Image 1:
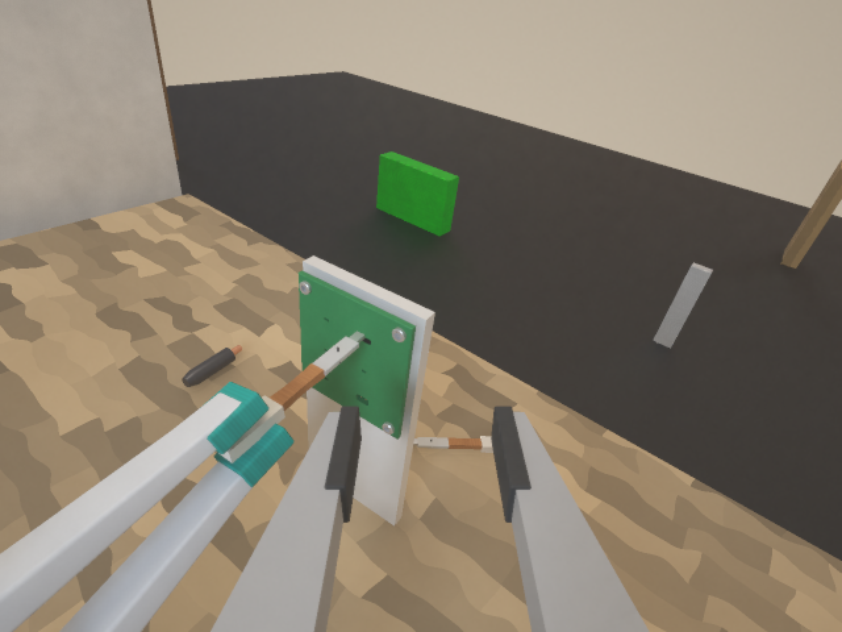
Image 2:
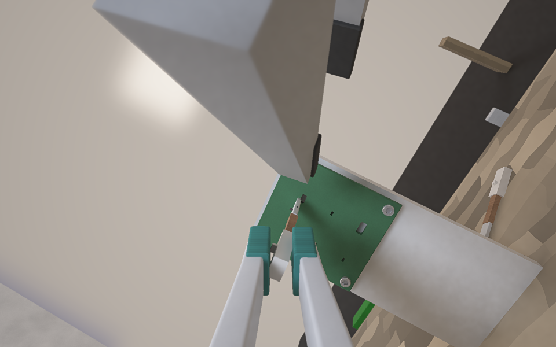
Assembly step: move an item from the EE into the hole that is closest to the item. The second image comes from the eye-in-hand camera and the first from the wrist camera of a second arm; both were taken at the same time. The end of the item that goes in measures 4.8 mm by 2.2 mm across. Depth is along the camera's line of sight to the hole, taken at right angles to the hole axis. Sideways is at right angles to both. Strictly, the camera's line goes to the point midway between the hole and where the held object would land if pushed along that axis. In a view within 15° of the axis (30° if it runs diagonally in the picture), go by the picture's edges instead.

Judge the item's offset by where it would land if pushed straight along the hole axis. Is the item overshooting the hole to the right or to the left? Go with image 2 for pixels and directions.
left
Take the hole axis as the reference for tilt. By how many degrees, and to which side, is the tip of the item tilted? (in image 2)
4° to the left
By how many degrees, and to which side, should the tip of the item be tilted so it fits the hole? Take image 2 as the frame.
4° to the right
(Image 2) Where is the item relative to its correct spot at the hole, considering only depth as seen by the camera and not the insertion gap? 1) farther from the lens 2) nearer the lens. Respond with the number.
1
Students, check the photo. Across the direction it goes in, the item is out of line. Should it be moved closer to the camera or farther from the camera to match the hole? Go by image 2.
Closer
